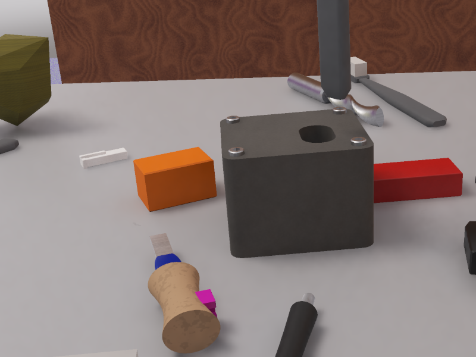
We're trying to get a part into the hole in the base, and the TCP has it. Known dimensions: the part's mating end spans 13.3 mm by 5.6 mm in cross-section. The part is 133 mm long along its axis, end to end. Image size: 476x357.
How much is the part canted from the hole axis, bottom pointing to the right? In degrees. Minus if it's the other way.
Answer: 1
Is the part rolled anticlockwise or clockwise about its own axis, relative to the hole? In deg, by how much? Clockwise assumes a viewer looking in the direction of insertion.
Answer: 38° anticlockwise
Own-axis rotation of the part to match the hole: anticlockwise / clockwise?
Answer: Clockwise
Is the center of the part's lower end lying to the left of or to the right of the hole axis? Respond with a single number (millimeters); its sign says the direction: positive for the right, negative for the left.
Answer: 7.7
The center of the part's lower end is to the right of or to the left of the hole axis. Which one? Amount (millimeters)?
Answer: 7.7 mm right
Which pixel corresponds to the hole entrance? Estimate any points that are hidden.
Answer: (316, 133)
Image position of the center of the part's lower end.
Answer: (336, 97)
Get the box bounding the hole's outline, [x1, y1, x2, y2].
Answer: [298, 125, 335, 142]
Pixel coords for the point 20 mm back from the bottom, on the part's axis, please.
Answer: (334, 45)
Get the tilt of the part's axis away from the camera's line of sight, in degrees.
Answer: 72
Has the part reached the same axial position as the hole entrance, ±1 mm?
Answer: No
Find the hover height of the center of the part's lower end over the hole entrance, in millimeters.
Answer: 15.0
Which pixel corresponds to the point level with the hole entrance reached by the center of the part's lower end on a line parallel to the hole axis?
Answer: (337, 134)
